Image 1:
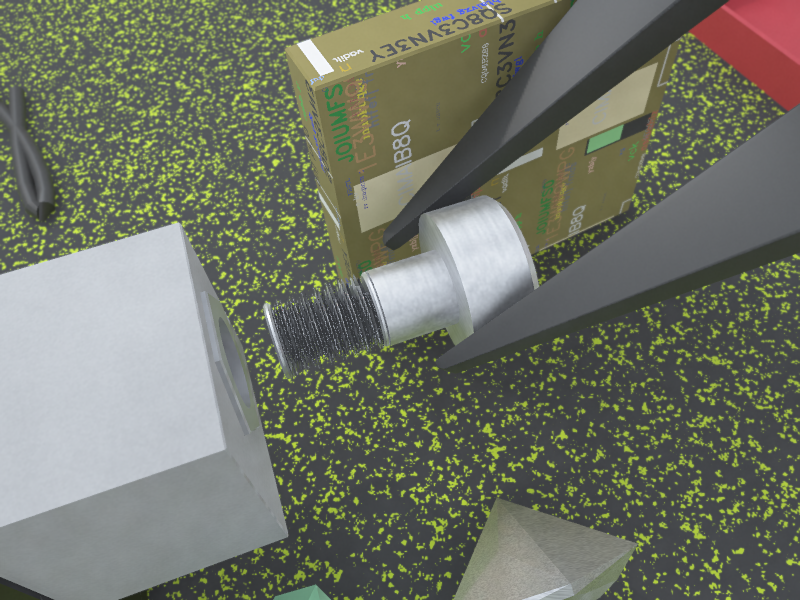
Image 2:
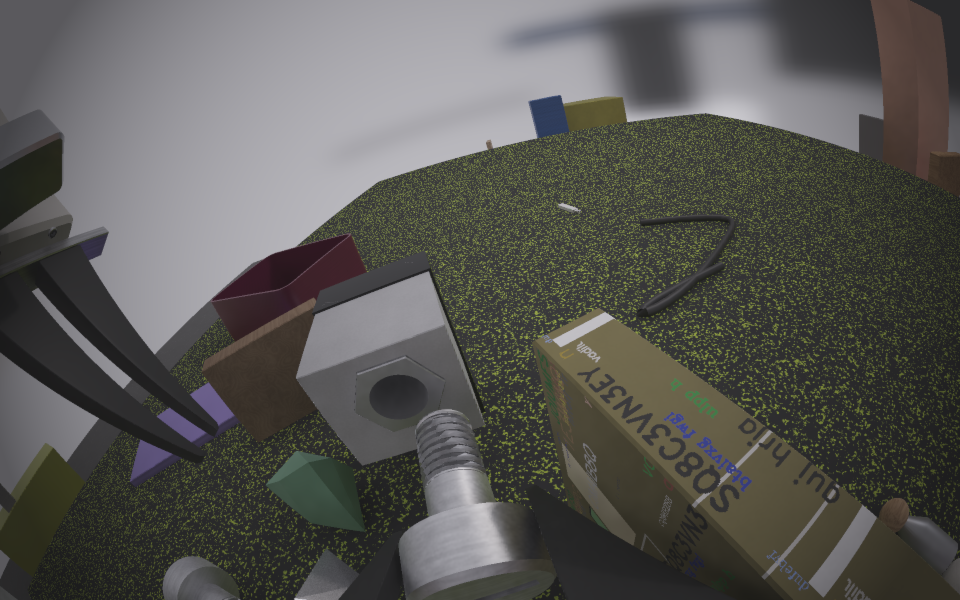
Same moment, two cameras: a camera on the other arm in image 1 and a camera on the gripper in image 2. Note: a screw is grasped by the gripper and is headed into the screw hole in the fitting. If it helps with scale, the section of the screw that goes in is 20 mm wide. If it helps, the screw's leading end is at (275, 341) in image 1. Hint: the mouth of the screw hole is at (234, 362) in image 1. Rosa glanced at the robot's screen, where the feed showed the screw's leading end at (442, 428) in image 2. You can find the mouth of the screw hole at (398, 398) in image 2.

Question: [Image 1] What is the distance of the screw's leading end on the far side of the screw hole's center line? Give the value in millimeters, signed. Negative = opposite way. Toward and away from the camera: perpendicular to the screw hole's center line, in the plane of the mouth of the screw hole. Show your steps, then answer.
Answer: Image 1: tip at (275, 341), screw hole at (234, 362)
Image 2: tip at (442, 428), screw hole at (398, 398)
Let g be the gap along the axis, d the offset away from image 1's camera, and s the offset downward in image 1
s ≈ -1.6 mm
In image 1 it looks 10.4 mm out along the axis: 0.99 g + 0.12 d = 10.4
In image 2 it looks 14.0 mm across the axis (right is positive): 0.81 d - 0.59 s = 14.0
Solving: g = 8.6 mm, d = 16.1 mm
Answer: 16.1
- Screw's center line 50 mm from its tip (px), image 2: (475, 559)
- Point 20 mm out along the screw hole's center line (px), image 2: (403, 440)
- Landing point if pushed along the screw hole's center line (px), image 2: (439, 412)
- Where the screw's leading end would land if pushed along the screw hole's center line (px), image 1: (240, 353)
